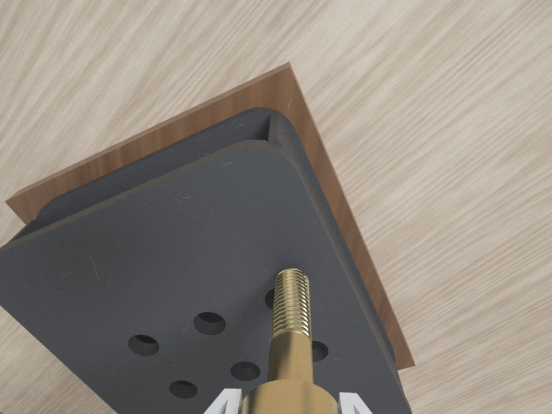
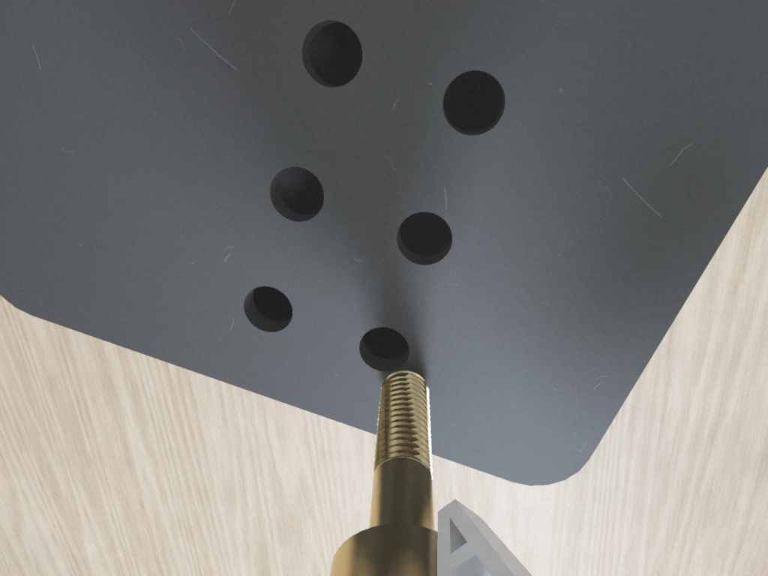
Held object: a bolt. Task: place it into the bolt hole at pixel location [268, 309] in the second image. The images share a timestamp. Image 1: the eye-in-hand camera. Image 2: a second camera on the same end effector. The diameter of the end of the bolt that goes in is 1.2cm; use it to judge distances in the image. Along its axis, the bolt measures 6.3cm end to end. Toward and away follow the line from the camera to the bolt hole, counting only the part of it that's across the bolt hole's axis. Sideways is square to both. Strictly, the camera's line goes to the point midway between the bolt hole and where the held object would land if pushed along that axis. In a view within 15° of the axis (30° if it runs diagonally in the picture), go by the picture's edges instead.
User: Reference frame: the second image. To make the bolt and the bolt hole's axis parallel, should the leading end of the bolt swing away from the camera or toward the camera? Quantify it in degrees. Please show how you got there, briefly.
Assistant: Leading end at (404, 388)
30 mm back along its center line: (402, 477)
If it were straight, that would be at (389, 471)
The difference has a component of 0.4 px away from the camera
At about 4.03 px/mm, that's 0.4 / 4.03 = 0.1 mm
Its rear end leans asin(0.1 / 30) = 0° that way
Answer: 0°
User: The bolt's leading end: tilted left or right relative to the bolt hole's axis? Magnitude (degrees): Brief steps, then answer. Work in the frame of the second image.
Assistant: Leading end at (404, 388)
30 mm back along its center line: (402, 477)
If it were straight, that would be at (389, 471)
The difference has a component of 14.4 px right
At about 5.01 px/mm, that's 14.4 / 5.01 = 2.9 mm
Its rear end leans asin(2.9 / 30) = 6° that way, so its leading end points left
Answer: 6° left
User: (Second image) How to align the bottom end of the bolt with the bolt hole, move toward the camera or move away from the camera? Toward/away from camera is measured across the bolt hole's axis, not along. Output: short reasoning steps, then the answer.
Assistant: The second image: leading end at (404, 388), bolt hole at (268, 309)
The first image: leading end at (291, 281), bolt hole at (312, 351)
Let g be the gap along the axis, d the offset away from the second image's camera, and s the offset to the right in the second image
s ≈ 38.9 mm
In the second image it looks -4.8 mm out along the axis: 0.52 g + 0.82 d - 0.23 s = -4.8
In the first image it looks -23.1 mm out along the axis: 0.77 g - 0.15 d - 0.62 s = -23.1
Solving: g = 2.1 mm, d = 3.8 mm
Answer: Toward
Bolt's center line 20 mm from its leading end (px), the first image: (291, 320)
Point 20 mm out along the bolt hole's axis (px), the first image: (316, 397)
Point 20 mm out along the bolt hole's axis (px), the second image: (237, 348)
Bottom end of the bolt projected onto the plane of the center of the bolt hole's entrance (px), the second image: (405, 384)
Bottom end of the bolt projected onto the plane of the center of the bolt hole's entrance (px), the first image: (291, 277)
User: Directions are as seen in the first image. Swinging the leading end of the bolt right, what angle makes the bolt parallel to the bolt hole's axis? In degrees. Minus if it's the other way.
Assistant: -1
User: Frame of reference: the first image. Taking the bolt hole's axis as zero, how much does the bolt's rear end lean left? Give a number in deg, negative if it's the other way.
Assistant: 1
